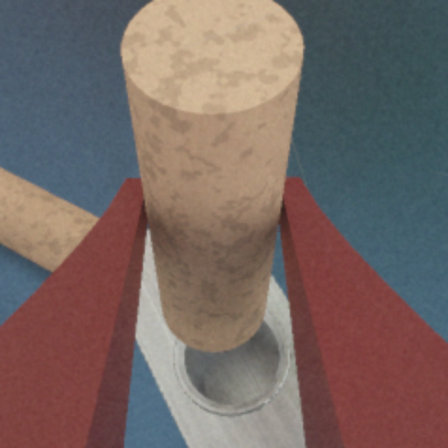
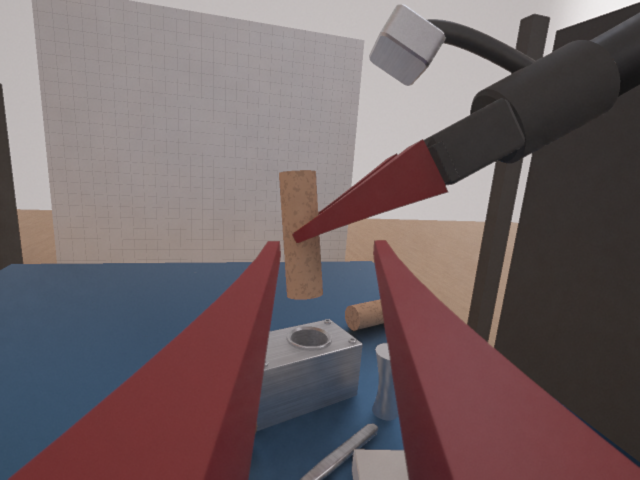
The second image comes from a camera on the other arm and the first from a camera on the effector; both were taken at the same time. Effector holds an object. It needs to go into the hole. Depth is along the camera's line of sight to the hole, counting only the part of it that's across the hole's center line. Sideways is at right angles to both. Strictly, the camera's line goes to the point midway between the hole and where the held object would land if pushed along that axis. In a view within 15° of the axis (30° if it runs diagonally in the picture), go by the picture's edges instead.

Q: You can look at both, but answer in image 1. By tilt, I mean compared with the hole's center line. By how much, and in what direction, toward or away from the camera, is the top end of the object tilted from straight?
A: 3° away from the camera

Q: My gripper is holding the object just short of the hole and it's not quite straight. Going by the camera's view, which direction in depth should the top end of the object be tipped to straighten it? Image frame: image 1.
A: Toward the camera

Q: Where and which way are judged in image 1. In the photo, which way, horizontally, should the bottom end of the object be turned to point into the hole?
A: Right

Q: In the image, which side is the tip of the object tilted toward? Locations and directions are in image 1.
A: Left

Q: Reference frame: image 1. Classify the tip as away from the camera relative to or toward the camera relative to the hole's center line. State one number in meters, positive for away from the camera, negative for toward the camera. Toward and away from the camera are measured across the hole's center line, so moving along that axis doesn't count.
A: 0.005

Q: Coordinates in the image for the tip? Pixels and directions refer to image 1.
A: [213, 301]

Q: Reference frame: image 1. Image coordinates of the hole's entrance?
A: [230, 353]

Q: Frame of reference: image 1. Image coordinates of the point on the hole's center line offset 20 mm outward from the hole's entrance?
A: [221, 335]

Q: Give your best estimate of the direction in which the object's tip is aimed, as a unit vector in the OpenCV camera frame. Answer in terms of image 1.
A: [0.01, 0.57, 0.82]

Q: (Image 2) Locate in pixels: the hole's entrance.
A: [309, 336]

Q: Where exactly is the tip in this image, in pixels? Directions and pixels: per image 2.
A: [305, 294]

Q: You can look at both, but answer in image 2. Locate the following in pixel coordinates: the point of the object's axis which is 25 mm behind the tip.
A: [302, 260]

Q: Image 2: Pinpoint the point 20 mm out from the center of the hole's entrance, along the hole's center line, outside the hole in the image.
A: [311, 310]

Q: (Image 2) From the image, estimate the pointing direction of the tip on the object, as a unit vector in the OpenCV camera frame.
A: [0.06, 0.99, 0.09]

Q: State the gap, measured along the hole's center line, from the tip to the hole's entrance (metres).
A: 0.032 m

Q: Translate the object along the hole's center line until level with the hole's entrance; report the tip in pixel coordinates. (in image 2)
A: [302, 335]

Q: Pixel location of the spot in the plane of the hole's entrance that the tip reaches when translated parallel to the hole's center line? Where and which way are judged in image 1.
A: [230, 335]

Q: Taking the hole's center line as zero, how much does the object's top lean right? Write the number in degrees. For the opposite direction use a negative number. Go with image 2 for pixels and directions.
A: -7

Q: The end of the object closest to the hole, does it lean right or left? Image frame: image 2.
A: It leans right.
